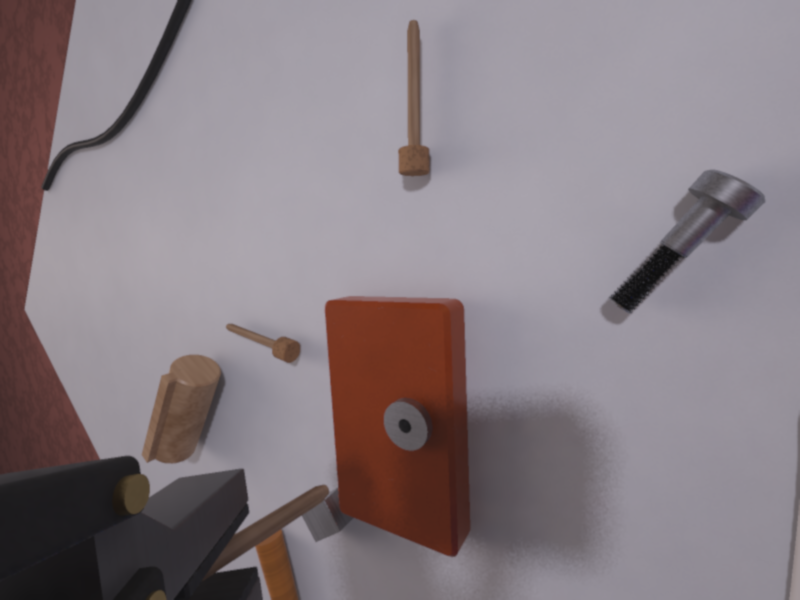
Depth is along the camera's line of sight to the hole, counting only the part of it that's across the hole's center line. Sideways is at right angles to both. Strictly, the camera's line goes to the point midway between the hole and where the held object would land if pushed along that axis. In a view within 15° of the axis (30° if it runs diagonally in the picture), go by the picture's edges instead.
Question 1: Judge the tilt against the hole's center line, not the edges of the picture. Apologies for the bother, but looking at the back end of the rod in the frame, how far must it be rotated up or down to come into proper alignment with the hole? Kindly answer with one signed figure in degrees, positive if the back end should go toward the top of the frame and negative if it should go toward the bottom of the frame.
-6°
